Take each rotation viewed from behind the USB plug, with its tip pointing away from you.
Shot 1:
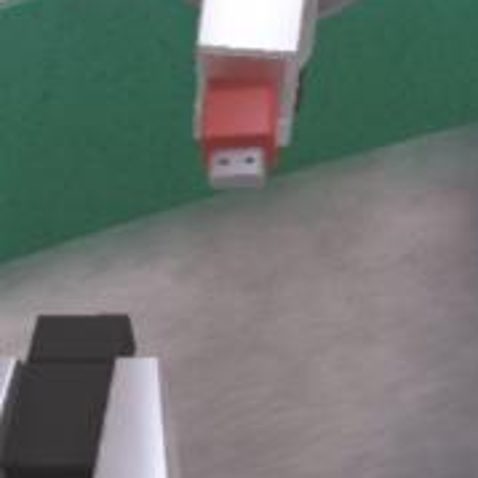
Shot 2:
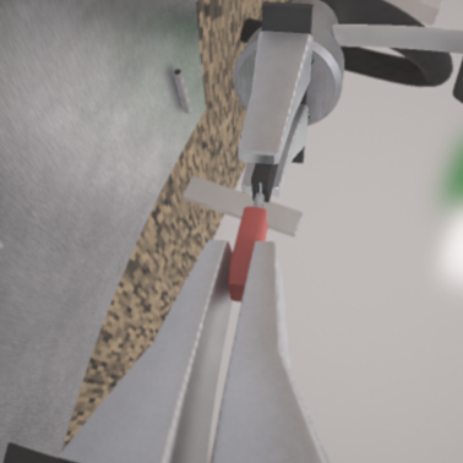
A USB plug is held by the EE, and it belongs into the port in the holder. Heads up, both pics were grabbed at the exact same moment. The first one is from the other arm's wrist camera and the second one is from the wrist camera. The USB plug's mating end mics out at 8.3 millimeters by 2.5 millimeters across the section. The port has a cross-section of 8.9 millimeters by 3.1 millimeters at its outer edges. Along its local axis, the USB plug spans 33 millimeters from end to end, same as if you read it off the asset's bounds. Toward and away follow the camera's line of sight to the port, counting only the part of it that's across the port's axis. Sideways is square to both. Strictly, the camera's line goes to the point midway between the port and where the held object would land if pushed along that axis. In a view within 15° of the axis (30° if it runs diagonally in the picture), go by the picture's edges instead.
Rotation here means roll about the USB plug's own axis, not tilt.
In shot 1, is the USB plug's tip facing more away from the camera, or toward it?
Toward
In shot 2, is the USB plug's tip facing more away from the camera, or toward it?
Away
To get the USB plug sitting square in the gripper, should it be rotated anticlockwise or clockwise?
Anticlockwise
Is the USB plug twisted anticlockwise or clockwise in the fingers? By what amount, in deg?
Clockwise, 8 degrees
